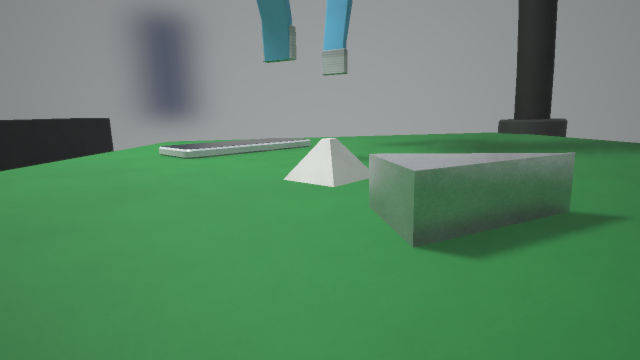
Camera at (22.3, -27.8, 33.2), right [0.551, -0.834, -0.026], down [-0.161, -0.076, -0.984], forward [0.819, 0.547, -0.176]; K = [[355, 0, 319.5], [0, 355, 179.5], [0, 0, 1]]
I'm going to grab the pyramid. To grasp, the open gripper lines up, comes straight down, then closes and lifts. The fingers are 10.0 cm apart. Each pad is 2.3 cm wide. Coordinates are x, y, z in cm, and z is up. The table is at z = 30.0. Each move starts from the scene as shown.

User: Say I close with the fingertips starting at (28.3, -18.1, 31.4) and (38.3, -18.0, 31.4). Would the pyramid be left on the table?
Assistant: Yes

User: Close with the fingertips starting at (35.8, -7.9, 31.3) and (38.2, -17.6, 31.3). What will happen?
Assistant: A finger hits the pyramid on the way in.

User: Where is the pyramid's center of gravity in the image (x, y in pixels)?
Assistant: (329, 166)
